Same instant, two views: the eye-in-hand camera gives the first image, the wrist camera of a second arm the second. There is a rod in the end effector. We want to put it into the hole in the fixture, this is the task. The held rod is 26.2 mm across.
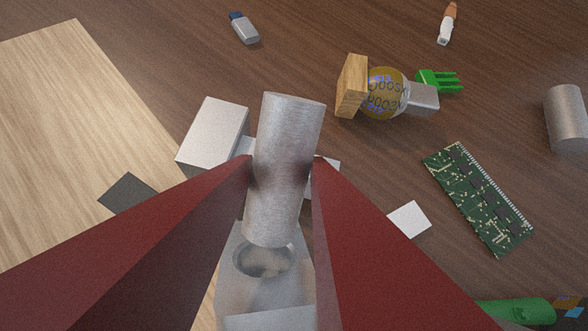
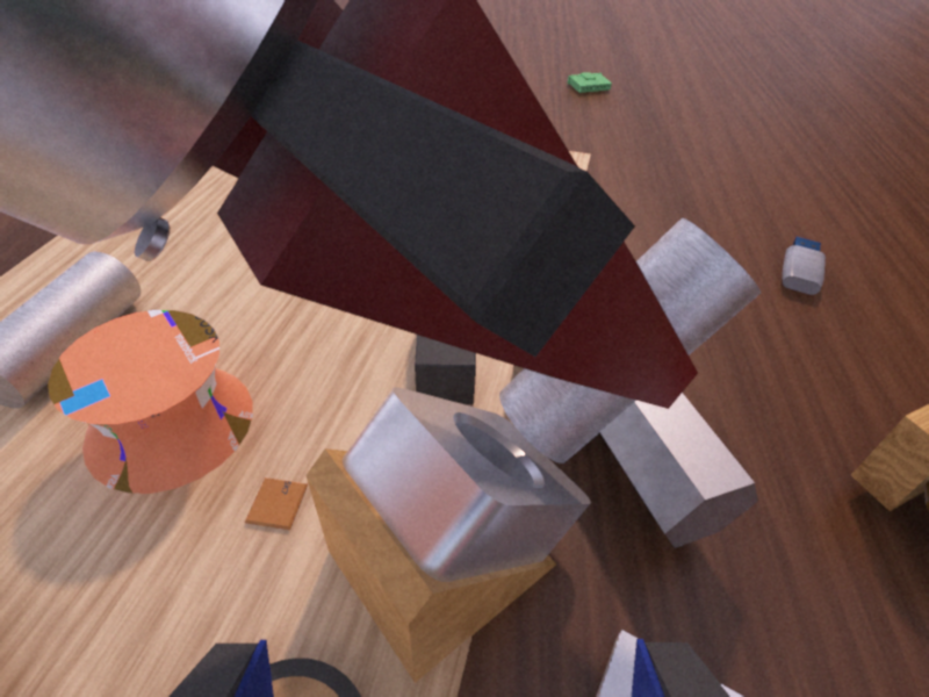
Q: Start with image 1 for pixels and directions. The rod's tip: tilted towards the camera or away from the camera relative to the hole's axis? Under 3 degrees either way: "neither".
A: neither
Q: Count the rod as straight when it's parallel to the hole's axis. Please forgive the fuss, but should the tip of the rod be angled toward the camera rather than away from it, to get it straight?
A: Yes
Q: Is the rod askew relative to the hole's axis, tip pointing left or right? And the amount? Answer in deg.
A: Left, 11 degrees
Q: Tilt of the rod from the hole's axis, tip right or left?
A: Left
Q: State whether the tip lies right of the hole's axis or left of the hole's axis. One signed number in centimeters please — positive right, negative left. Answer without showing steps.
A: 0.2
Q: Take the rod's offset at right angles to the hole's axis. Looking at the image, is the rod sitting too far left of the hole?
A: No
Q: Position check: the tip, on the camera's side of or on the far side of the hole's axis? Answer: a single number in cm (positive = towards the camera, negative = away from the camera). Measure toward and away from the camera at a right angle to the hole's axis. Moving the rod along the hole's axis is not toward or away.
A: -0.4
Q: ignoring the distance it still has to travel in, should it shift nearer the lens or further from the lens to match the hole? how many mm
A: nearer the lens, 4 mm
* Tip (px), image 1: [268, 230]
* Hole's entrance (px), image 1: [264, 253]
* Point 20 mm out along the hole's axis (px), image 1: [263, 218]
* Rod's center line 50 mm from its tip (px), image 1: [288, 132]
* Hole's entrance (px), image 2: [499, 448]
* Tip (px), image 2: [533, 425]
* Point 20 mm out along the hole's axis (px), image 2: [542, 391]
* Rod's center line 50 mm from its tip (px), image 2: [673, 297]
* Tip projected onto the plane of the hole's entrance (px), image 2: [510, 454]
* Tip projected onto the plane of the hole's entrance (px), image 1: [268, 248]
